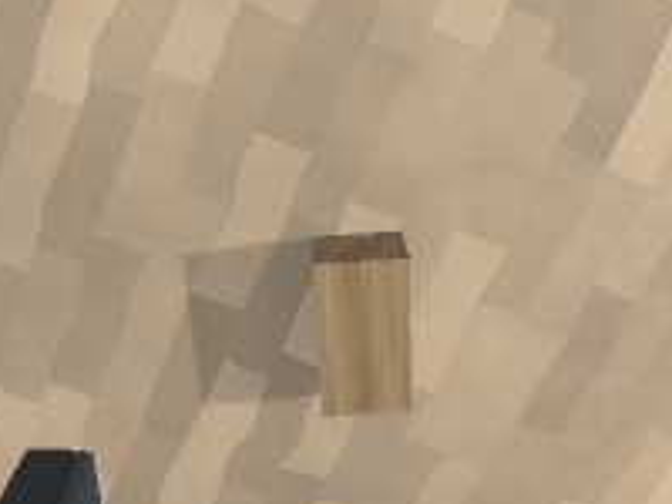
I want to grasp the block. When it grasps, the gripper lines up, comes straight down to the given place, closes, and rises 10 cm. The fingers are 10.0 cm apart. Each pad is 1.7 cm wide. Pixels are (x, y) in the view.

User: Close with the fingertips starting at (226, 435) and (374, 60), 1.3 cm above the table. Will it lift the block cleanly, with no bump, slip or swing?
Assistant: No.
